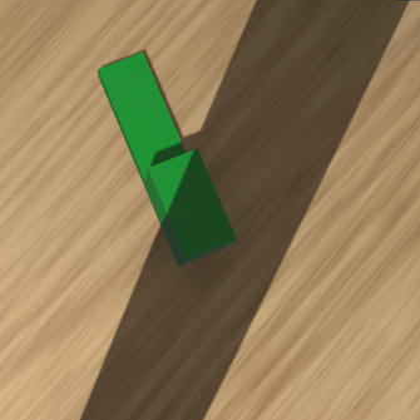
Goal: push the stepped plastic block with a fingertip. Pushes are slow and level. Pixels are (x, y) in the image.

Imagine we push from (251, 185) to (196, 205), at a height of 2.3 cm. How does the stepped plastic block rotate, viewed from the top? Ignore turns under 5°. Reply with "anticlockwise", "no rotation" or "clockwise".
clockwise

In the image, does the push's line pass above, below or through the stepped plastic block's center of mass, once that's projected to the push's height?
Below it
